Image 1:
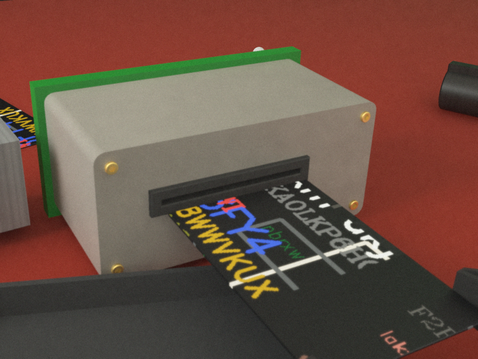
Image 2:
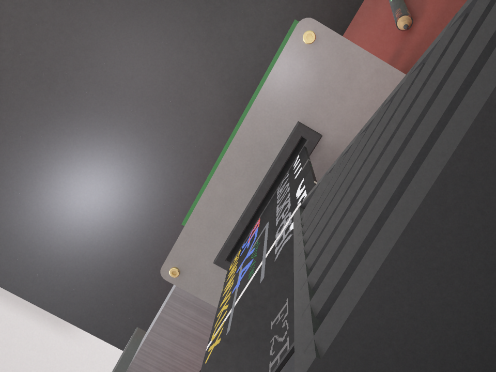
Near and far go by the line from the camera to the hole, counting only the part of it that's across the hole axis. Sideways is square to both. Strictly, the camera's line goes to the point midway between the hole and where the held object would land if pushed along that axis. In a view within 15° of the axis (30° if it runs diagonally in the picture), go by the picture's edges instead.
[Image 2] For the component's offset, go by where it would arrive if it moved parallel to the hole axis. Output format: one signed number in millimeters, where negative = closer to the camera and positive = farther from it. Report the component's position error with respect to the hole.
1

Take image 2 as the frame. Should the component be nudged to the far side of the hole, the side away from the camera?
No
